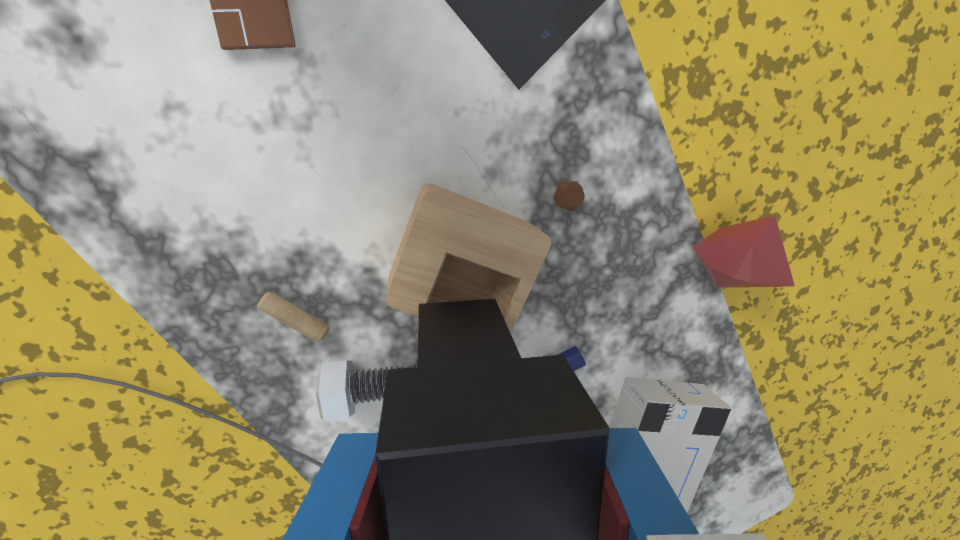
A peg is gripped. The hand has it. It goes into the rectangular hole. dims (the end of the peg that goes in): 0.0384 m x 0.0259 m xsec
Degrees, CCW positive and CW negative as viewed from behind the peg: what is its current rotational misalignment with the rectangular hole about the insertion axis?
24°

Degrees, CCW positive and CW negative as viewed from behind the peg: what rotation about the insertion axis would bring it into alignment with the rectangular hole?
-24°

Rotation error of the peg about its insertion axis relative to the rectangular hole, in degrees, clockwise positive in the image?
-24

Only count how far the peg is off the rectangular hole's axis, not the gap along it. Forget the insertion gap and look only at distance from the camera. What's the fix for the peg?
Move it toward the camera.

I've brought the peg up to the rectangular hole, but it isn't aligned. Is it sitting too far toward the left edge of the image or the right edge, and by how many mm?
The left edge, 13 mm

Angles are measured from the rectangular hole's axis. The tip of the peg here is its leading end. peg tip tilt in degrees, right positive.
2

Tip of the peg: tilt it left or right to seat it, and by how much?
Left by 2°

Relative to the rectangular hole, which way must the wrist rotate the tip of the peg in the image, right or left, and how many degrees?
Left, 2 degrees
